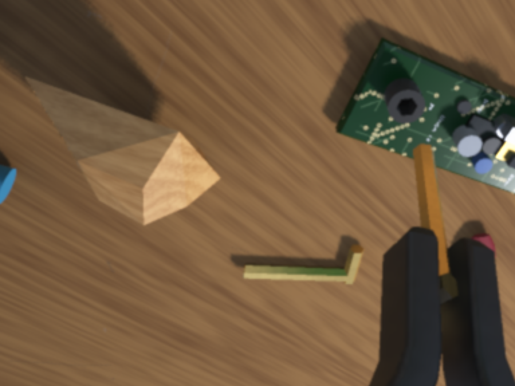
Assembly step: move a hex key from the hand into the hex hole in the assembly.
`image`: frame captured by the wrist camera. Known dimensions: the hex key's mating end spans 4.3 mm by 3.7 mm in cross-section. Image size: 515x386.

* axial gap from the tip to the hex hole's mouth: 17.8 mm
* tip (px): [423, 150]

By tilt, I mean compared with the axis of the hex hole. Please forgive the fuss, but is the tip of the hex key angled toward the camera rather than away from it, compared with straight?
Yes

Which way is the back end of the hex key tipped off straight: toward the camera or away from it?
The back end is tipped away from the camera.

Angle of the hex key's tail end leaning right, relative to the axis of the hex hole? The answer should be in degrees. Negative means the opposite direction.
-10

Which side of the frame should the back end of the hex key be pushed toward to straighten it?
Right

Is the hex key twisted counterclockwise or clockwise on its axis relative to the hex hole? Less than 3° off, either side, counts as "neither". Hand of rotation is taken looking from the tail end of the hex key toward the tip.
clockwise
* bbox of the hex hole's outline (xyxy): [396, 98, 417, 115]
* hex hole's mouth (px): [406, 107]
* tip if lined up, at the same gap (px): [423, 149]
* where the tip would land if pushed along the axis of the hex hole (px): [406, 107]

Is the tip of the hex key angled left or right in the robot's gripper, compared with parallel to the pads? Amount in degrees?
0°
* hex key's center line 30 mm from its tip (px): [440, 285]
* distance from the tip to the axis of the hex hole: 0.1 mm
